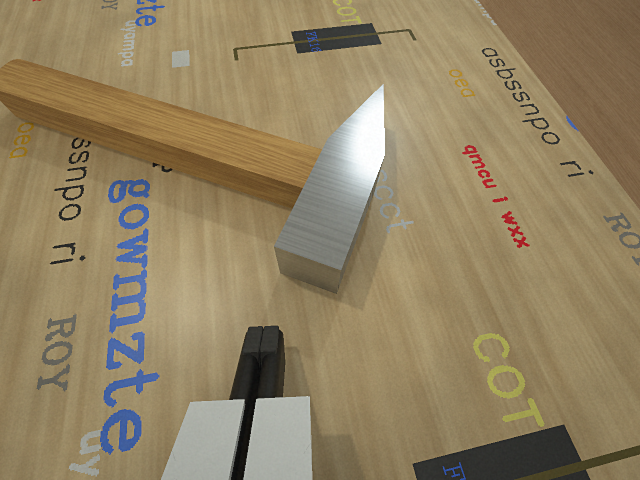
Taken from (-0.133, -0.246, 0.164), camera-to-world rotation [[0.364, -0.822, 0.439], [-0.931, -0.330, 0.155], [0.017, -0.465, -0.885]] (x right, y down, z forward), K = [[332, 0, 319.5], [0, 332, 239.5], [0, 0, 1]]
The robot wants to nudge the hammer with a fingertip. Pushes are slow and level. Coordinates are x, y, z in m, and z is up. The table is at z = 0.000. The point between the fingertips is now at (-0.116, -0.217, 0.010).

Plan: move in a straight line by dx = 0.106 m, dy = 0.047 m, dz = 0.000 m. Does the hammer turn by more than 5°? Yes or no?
Yes
